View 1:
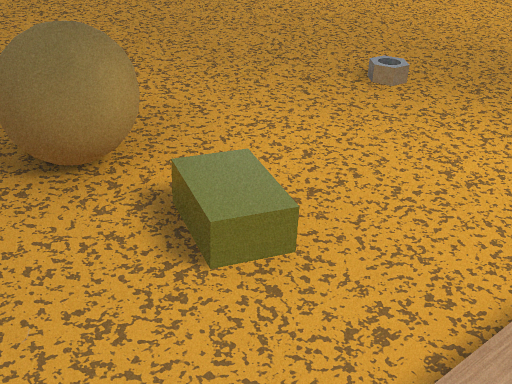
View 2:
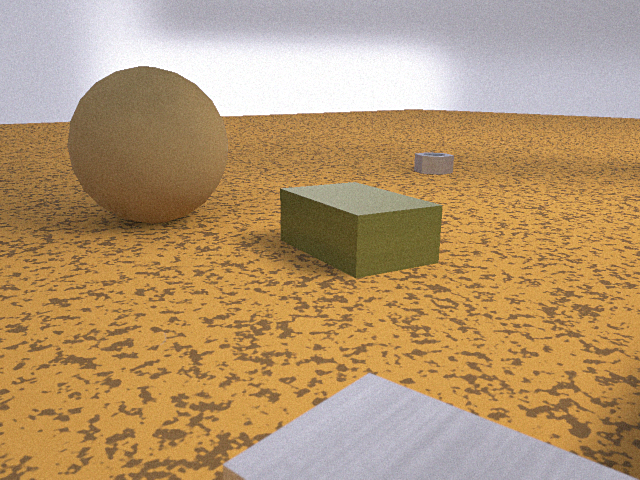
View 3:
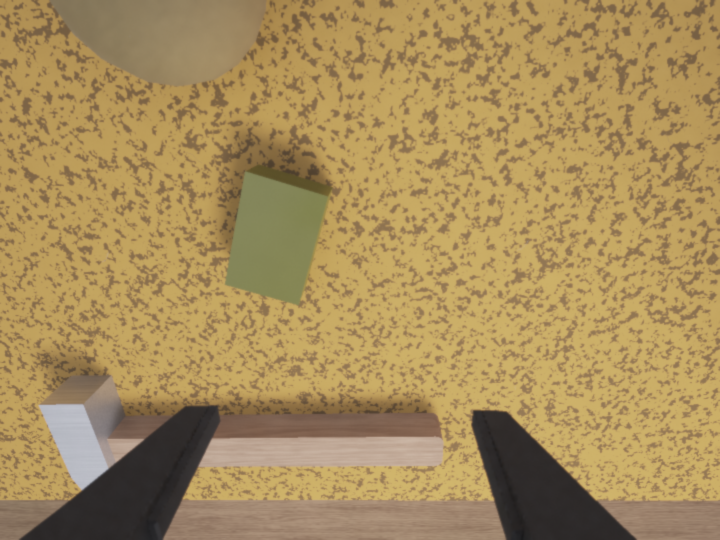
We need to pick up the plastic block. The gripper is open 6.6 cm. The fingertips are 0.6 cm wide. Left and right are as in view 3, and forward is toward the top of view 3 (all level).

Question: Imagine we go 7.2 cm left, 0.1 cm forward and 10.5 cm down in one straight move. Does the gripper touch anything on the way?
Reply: Yes.
